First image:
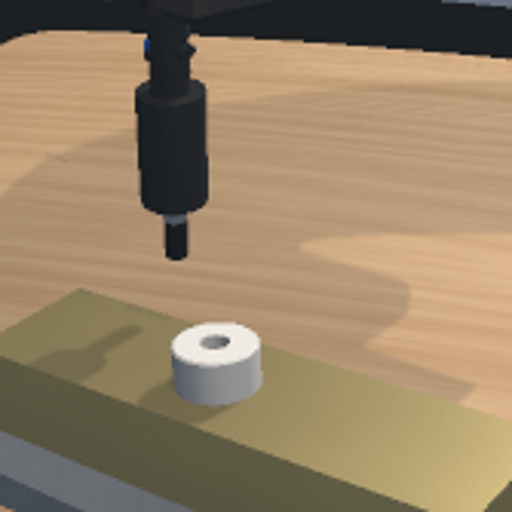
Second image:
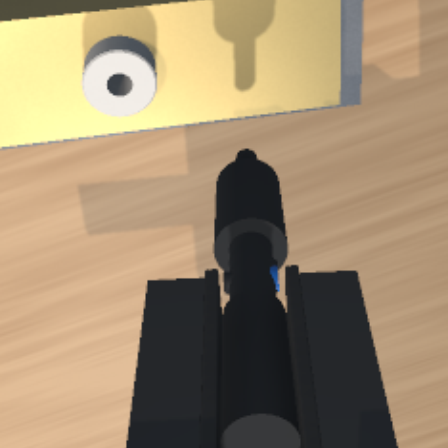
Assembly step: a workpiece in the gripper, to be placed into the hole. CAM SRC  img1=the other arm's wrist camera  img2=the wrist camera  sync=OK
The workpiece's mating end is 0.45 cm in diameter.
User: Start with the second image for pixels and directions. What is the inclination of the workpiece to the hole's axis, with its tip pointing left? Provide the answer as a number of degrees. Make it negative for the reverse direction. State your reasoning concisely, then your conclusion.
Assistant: Tip at (246, 157)
50 mm back along its center line: (254, 318)
If it were straight, that would be at (297, 338)
The difference has a component of 41.3 px left
At about 6.94 px/mm, that's 41.3 / 6.94 = 6.0 mm
Its rear end leans asin(6.0 / 50) = 7° that way, so its tip points right
Answer: -7

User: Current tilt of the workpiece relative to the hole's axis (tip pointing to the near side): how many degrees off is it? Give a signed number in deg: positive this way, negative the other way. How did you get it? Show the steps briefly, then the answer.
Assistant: If it were straight, the workpiece would be seen about 33° from end-on
It's seen about 27° from end-on
Its rear end leans 33 - 27 = 6° to the near side, so its tip points to the far side
Answer: -6

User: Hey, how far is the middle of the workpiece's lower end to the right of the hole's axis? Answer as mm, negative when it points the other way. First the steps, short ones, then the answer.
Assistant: Tip at (246, 157), hole at (119, 85)
Gap along the axis ≈ 3.1 mm
Pushed straight in, it lands at (244, 150)
Its miss has a component of 113.6 px right
Scale that way ≈ 4.88 px/mm
Offset = 113.6 / 4.88 = 23.3 mm
Answer: 23.3

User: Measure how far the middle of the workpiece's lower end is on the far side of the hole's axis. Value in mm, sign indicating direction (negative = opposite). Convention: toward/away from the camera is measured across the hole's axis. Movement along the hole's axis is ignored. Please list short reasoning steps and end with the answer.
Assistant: The second image: tip at (246, 157), hole at (119, 85)
The first image: tip at (177, 254), hole at (214, 342)
Let g be the gap along the axis, d the offset away from the second image's camera, and s the offset to the right in the second image
s ≈ 23.3 mm
In the second image it looks 14.3 mm out along the axis: 0.43 g + 0.88 d - 0.18 s = 14.3
In the first image it looks 16.6 mm out along the axis: 0.88 g + 0.36 d + 0.3 s = 16.6
Solving: g = 2.9 mm, d = 19.6 mm
Answer: 19.6
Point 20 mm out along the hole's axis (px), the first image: (207, 230)
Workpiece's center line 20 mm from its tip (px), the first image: (172, 159)
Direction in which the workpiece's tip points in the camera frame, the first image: [-0.05, 0.76, 0.65]
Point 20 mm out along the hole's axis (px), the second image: (118, 135)
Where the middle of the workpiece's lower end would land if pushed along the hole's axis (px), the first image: (178, 269)

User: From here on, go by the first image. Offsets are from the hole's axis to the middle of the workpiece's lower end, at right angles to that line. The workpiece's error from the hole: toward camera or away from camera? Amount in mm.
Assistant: Away from camera, 29.8 mm.

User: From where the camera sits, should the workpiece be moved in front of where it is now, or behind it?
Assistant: in front
